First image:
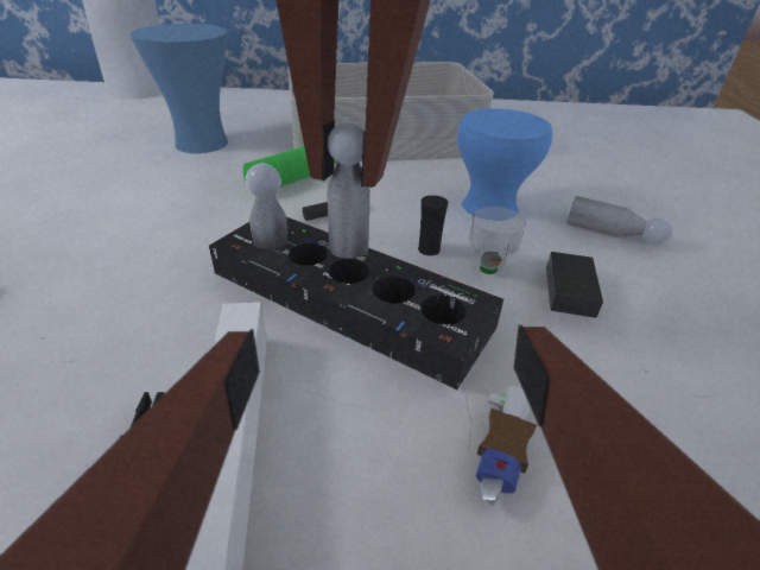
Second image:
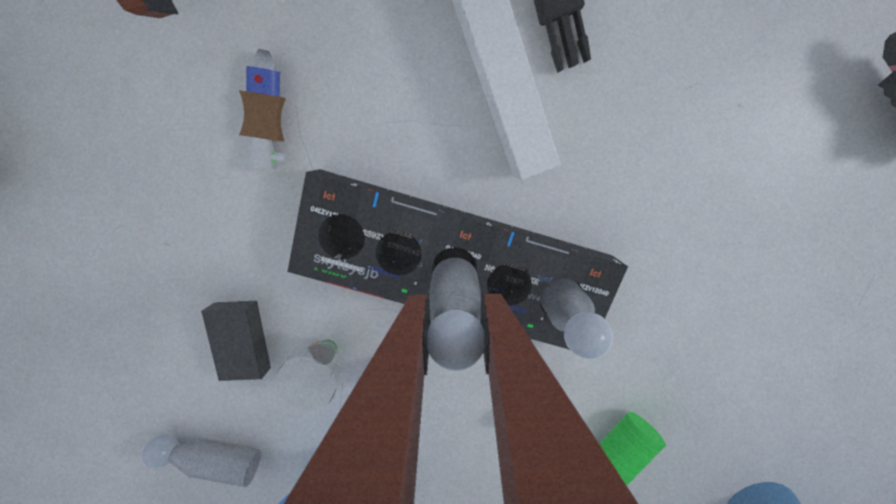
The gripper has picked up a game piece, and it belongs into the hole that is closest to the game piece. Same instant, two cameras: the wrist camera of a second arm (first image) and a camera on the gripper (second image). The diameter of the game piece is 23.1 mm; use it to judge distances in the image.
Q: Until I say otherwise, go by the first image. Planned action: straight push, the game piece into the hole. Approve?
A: Yes. It's lined up and straight, so push it straight in.
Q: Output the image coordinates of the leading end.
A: (349, 247)
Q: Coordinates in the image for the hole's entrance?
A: (349, 270)
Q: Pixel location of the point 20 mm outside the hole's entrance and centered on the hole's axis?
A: (348, 242)
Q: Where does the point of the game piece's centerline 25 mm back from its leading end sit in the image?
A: (348, 209)
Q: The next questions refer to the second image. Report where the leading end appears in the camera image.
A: (454, 279)
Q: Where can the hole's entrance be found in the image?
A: (454, 269)
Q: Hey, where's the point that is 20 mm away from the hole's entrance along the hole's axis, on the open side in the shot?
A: (454, 281)
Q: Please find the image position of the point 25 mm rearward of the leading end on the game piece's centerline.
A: (455, 298)
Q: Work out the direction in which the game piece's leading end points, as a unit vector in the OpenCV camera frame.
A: [0.01, -0.28, 0.96]
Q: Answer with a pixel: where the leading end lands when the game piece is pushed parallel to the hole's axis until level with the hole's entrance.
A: (454, 269)
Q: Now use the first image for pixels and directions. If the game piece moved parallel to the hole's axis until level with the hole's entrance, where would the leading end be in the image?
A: (349, 270)
